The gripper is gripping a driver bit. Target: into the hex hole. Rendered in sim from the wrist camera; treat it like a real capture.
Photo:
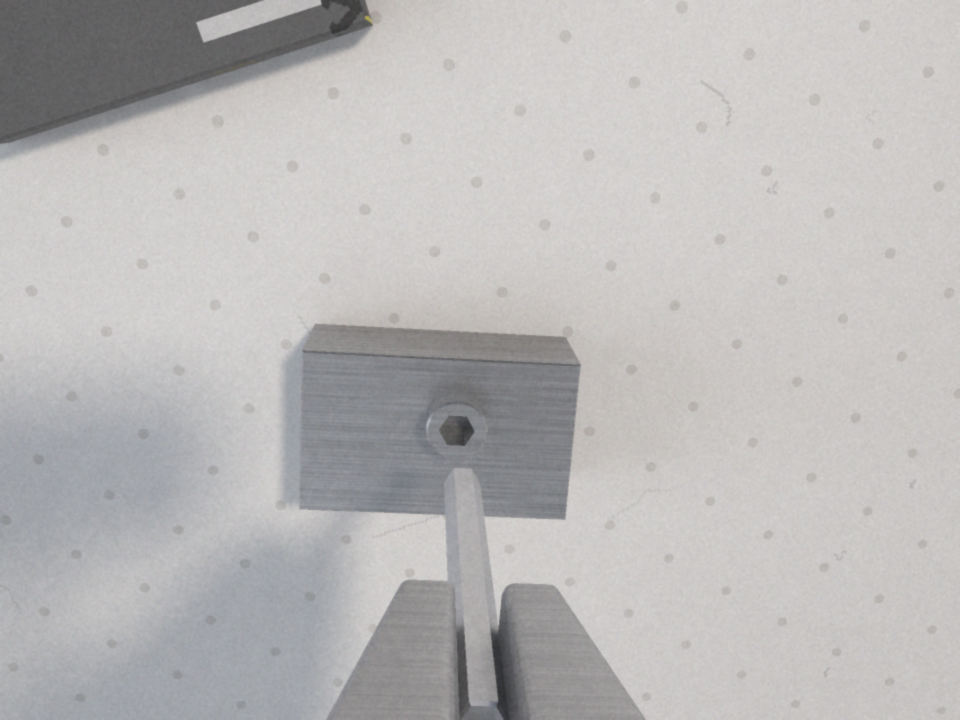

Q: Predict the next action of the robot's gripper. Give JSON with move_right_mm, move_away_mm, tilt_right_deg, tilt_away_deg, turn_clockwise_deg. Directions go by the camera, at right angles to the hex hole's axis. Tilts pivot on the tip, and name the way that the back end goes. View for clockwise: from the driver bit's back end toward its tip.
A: {"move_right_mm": -0.2, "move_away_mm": 0.0, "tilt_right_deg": 0, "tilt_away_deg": 0, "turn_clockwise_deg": 0}

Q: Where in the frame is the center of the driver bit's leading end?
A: (462, 482)

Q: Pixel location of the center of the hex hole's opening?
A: (456, 430)

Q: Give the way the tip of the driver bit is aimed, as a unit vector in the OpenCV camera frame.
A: [-0.05, -0.28, 0.96]

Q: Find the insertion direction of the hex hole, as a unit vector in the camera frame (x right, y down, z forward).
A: [-0.05, -0.28, 0.96]

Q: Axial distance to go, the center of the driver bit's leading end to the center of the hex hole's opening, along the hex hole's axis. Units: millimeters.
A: 23.8 mm

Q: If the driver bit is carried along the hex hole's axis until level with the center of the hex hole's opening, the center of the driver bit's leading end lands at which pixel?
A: (457, 431)

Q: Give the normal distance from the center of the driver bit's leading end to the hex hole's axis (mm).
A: 0.2
